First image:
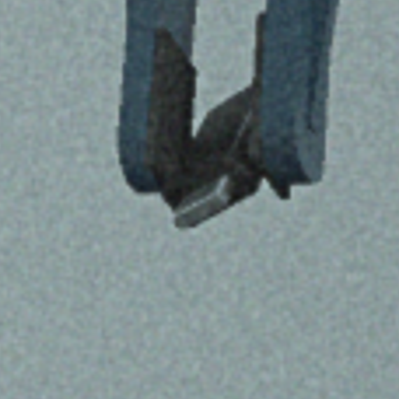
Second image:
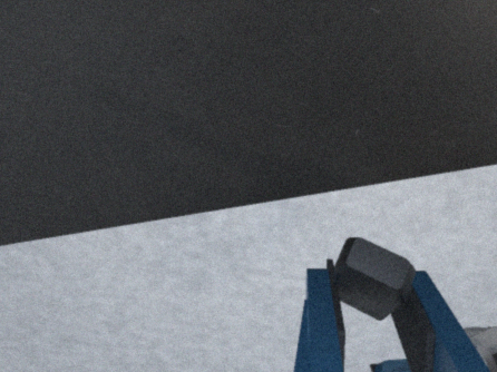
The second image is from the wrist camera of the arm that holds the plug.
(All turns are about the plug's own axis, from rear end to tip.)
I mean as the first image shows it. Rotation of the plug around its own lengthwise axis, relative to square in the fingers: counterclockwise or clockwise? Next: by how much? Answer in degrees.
Counterclockwise, 25.6 degrees

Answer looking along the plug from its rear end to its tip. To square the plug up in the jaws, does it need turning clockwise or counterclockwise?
Counterclockwise

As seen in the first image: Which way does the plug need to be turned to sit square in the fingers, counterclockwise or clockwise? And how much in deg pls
Clockwise, 25.6 degrees
